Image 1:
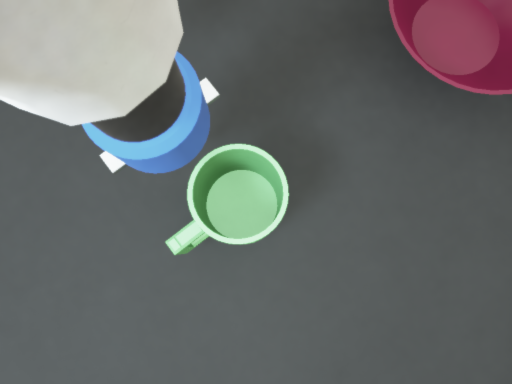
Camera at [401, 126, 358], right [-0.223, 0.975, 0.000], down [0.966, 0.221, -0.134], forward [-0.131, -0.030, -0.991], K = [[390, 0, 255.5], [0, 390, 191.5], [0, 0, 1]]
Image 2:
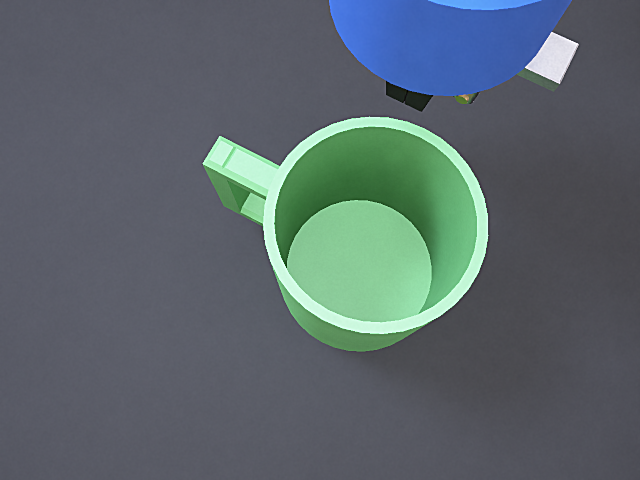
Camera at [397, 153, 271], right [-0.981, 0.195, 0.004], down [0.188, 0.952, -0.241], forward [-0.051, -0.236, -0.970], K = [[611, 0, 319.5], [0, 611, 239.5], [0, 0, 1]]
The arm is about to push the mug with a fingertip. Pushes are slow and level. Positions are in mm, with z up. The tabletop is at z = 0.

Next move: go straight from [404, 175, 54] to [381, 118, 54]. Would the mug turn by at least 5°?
No
